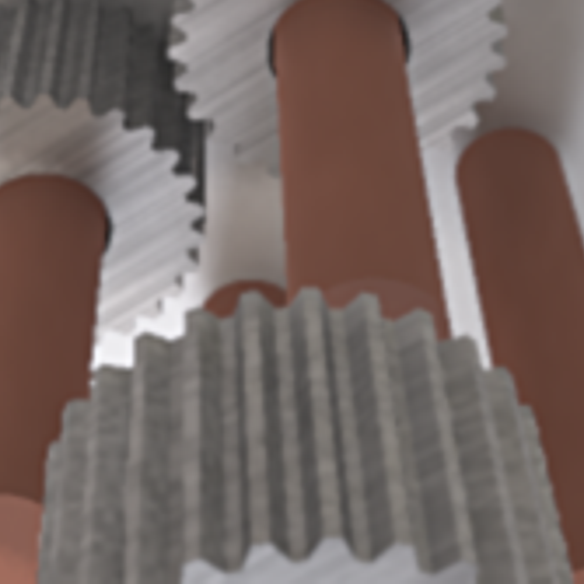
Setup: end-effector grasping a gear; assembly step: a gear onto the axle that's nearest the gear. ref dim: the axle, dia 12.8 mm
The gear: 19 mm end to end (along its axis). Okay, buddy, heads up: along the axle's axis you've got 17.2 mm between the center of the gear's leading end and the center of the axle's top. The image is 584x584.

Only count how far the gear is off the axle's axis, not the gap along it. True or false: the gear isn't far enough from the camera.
True
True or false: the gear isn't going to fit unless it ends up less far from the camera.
False
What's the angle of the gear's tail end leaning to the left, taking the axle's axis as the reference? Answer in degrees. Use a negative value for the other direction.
-1
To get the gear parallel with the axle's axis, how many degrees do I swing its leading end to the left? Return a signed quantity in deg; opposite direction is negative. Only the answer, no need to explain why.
-1
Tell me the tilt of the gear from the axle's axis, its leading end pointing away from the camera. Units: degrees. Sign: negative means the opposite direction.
0
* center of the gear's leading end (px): (295, 483)
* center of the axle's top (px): (371, 343)
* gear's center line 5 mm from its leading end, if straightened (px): (298, 544)
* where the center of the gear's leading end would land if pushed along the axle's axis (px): (286, 305)
